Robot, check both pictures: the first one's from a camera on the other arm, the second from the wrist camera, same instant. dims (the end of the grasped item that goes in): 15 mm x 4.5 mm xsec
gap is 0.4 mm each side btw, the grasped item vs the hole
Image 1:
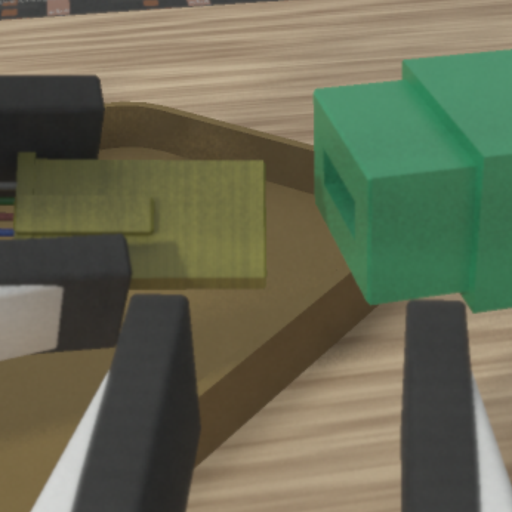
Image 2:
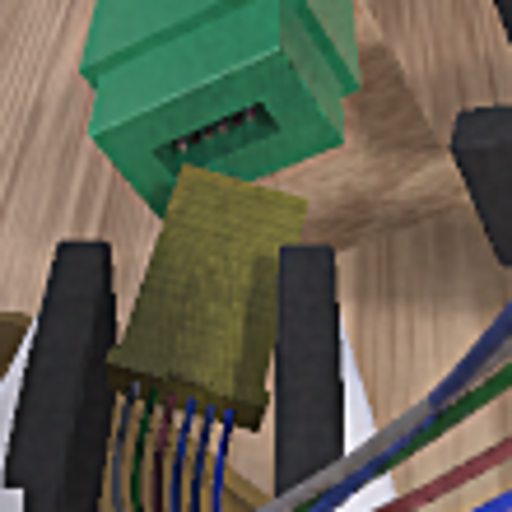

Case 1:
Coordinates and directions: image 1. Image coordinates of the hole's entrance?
[338, 192]
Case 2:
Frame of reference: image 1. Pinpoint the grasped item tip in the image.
[265, 225]
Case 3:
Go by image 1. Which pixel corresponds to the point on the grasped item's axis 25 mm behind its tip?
[57, 224]
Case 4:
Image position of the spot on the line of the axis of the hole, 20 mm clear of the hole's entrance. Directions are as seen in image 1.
[179, 211]
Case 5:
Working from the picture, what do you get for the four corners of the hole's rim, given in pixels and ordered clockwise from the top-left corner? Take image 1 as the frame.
[323, 147], [355, 201], [355, 240], [323, 184]
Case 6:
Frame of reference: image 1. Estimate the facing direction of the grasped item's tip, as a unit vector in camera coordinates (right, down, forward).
[1.00, -0.01, 0.08]
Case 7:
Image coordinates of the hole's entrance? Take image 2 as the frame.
[215, 140]
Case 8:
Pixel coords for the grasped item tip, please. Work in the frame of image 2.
[243, 192]
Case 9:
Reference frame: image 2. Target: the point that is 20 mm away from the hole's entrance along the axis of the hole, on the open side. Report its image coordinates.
[207, 255]
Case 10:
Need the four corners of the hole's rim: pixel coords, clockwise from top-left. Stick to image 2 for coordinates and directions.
[150, 149], [261, 101], [282, 131], [173, 177]
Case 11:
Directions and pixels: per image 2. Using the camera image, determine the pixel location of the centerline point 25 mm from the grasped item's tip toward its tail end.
[193, 362]
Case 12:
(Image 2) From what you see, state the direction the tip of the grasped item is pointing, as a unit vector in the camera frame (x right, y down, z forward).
[0.21, -0.74, 0.64]
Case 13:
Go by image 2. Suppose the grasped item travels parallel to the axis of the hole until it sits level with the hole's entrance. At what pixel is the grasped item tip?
[245, 138]
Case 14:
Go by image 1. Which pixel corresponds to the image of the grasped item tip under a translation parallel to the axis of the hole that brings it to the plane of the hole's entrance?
[345, 215]
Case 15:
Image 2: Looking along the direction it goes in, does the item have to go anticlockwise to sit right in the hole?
Yes
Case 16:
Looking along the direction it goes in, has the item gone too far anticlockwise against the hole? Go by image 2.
No
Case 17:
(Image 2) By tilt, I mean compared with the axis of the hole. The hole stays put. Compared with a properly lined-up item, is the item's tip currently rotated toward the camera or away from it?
The tip is rotated 4° toward the camera.
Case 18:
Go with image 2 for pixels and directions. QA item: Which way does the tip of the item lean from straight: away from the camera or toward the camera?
The tip leans 4° toward the camera.
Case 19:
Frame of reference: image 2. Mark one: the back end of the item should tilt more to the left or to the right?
right
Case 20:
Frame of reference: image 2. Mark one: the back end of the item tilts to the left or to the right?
left
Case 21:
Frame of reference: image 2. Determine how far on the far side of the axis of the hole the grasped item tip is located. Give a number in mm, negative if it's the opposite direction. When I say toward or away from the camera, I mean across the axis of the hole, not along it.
-0.6
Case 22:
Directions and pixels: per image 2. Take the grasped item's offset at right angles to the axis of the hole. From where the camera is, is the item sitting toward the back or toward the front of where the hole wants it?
front
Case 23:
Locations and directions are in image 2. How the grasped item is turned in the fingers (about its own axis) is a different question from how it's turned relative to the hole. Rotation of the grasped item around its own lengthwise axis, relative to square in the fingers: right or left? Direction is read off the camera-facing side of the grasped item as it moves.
Right
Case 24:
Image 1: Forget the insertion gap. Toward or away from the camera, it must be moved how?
Away from the camera
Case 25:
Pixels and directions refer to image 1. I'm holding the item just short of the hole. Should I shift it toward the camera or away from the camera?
I should shift it away from the camera.
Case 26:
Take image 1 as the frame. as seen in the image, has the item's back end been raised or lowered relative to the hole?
it's been raised.
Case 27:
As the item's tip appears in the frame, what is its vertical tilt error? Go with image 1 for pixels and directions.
Tip tilted down
